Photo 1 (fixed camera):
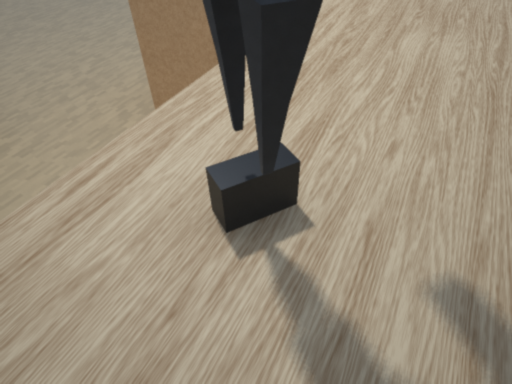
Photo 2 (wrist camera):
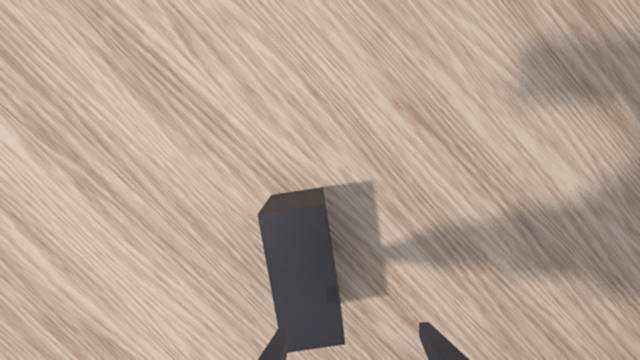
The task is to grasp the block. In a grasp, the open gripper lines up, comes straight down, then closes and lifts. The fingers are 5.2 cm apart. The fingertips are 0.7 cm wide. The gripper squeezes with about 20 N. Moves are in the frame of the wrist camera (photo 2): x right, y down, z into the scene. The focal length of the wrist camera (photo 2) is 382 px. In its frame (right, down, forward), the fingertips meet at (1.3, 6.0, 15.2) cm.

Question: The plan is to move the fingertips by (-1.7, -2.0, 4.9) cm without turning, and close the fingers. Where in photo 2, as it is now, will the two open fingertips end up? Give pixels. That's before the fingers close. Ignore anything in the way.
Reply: (263, 258) and (362, 254)

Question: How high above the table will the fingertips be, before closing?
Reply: 2.9 cm

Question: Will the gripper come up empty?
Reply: No.

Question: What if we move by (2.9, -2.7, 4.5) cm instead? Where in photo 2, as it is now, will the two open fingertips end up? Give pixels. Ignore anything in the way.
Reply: (352, 245) and (453, 241)

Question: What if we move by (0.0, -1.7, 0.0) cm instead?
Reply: (288, 291) and (418, 286)

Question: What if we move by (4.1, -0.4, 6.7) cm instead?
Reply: (370, 280) and (461, 276)
